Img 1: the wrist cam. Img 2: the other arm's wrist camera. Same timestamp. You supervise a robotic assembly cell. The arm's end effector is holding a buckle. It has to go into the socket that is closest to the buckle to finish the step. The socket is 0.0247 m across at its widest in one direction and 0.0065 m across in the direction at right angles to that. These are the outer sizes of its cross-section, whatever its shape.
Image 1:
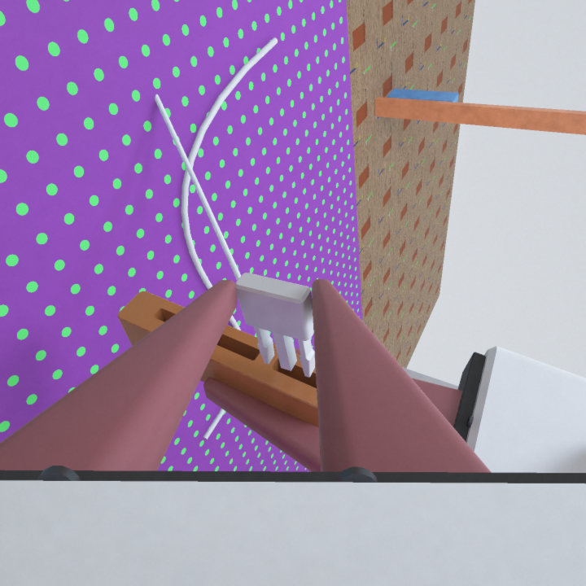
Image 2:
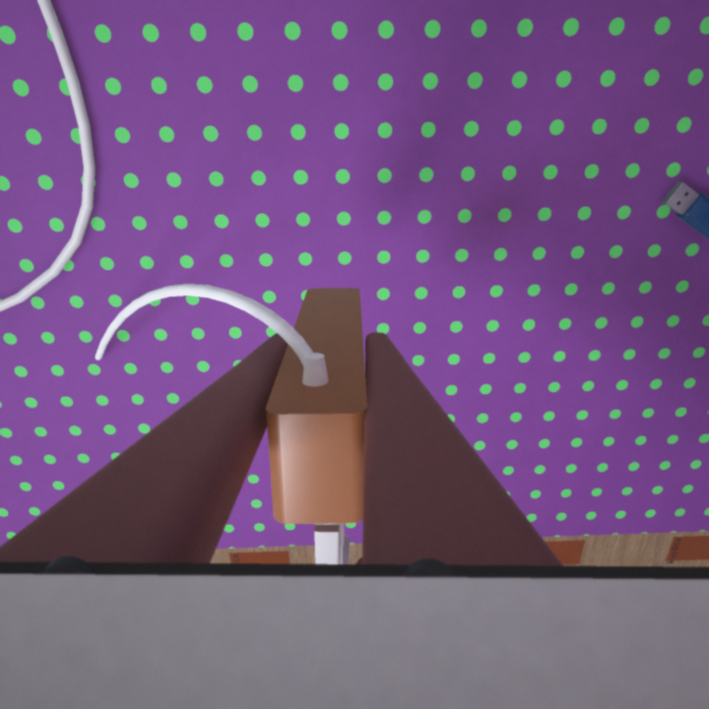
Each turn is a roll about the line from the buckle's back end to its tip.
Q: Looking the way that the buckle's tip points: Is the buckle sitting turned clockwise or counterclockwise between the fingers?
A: clockwise
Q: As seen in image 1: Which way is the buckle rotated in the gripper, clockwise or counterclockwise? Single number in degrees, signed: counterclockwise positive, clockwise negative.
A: -25
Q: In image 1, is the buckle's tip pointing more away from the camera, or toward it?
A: away
